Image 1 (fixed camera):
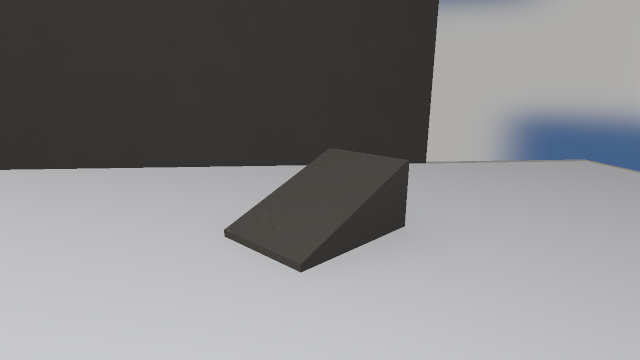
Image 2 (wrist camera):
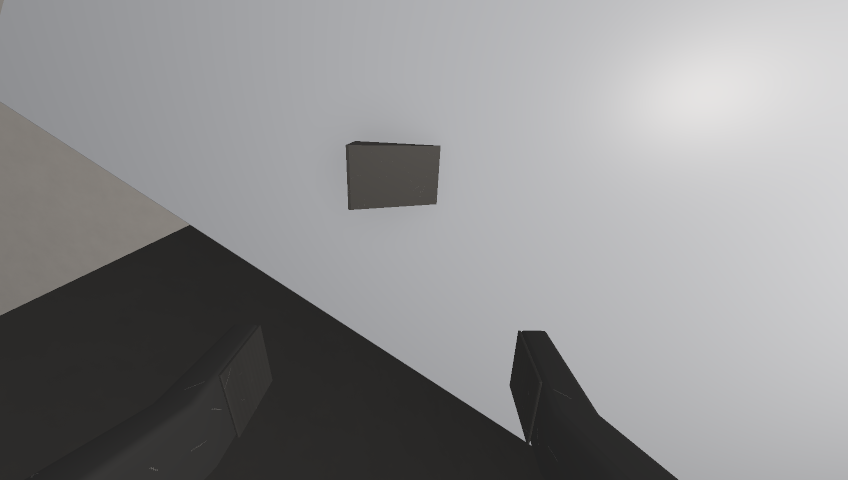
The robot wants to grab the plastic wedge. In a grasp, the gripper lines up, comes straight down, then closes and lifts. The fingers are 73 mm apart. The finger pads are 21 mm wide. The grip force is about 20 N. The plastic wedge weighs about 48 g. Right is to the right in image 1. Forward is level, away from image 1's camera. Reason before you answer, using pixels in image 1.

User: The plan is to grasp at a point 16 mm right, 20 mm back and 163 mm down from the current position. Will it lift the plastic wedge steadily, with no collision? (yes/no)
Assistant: Open fingertips: (215, 223) and (353, 184)
Their height above the table: 19 mm
Way in: a finger hits the plastic wedge at (381, 164).
Answer: no
